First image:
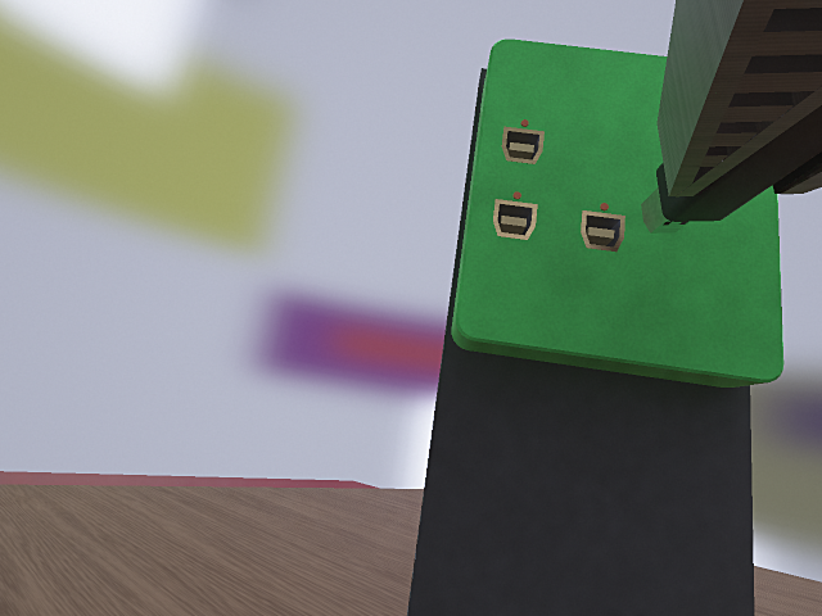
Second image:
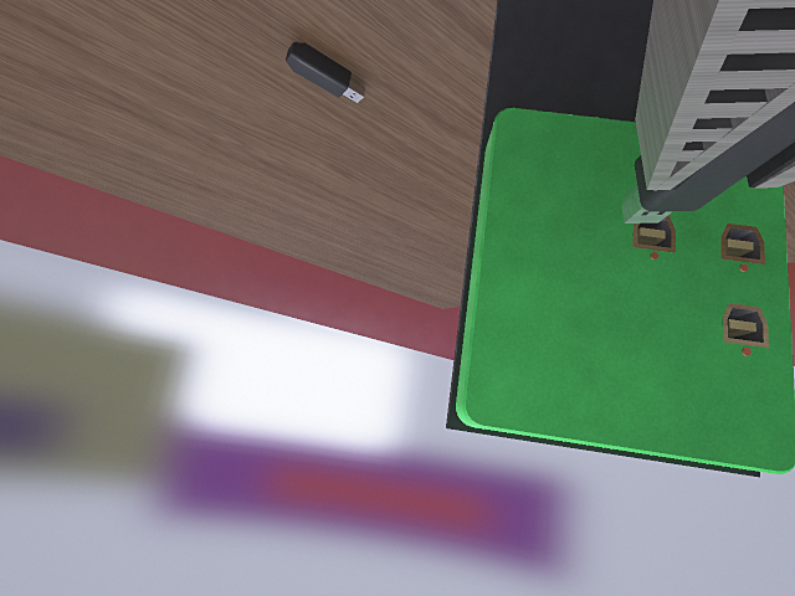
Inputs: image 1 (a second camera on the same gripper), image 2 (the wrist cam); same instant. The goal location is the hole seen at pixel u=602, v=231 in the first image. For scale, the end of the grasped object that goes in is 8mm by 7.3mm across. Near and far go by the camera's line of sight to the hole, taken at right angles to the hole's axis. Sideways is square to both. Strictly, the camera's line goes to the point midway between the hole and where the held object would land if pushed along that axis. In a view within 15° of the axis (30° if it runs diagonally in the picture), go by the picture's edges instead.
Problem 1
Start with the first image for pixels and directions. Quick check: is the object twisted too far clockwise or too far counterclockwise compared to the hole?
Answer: counterclockwise
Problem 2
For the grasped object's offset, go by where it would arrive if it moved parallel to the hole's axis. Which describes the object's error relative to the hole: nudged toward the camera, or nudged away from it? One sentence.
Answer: It's nudged away from the camera.
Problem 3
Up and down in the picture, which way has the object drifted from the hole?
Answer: Down
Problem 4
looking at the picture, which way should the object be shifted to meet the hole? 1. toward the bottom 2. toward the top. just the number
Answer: 2
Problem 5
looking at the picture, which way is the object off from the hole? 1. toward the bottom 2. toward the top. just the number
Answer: 1
